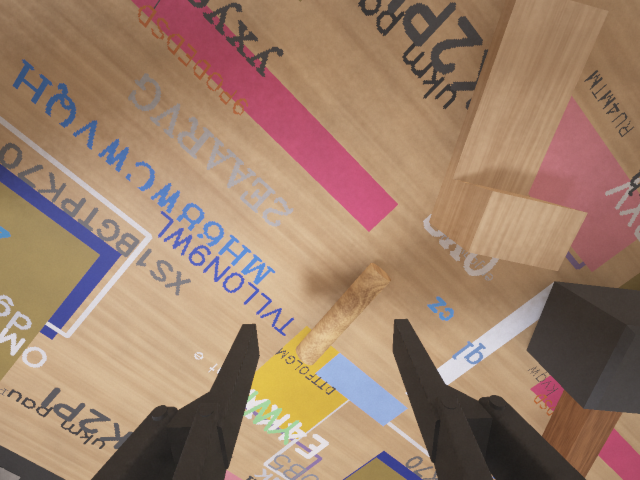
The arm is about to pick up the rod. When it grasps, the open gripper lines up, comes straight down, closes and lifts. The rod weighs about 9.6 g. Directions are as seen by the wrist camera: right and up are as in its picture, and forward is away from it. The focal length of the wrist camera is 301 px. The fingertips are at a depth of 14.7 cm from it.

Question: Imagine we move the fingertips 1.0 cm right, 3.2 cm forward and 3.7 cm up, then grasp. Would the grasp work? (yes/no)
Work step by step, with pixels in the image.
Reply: Open fingertips: (285, 260) and (396, 256)
Their height above the table: 1.1 cm
Way in: clear.
The fingers overlap it by 0.4 cm from their tips.
They only catch its edge, so the first finger pushes it aside.
Answer: no
